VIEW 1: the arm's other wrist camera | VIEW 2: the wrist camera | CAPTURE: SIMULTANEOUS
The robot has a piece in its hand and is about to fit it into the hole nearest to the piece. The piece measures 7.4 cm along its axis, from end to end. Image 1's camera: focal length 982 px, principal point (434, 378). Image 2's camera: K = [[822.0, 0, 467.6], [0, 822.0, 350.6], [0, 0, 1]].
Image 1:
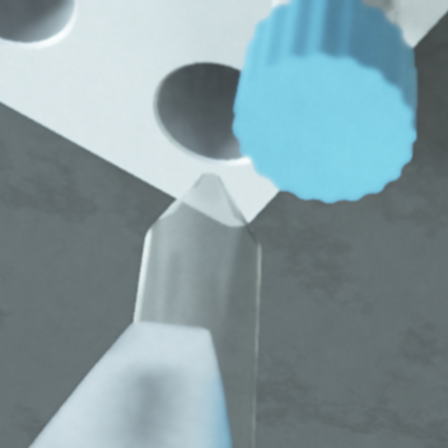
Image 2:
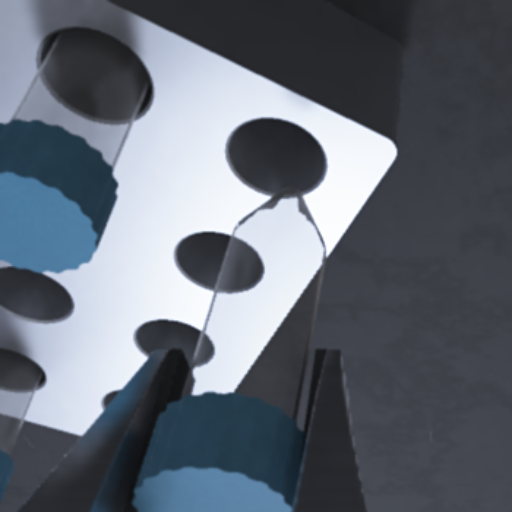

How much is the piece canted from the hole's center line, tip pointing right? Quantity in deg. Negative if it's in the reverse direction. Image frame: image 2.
2

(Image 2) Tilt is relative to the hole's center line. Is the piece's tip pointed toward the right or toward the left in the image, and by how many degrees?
Toward the right, 2°

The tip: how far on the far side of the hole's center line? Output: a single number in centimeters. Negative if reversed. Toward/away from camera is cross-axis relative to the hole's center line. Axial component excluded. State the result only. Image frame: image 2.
-0.18

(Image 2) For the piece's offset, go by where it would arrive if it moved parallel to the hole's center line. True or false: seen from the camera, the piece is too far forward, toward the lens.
True

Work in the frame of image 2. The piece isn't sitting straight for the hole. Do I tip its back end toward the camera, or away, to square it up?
Away

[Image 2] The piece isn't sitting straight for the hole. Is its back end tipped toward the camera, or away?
Toward
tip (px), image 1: (209, 183)
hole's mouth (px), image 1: (216, 116)
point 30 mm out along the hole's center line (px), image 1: (189, 238)
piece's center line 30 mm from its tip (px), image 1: (197, 318)
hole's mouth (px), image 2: (276, 159)
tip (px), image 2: (291, 196)
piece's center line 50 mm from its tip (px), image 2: (245, 384)
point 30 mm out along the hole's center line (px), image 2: (253, 262)
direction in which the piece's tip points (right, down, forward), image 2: [0.00, -0.73, 0.68]
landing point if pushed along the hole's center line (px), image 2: (299, 158)
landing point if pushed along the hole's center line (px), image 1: (219, 138)

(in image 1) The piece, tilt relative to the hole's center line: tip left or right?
left

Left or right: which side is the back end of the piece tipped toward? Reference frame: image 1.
Right
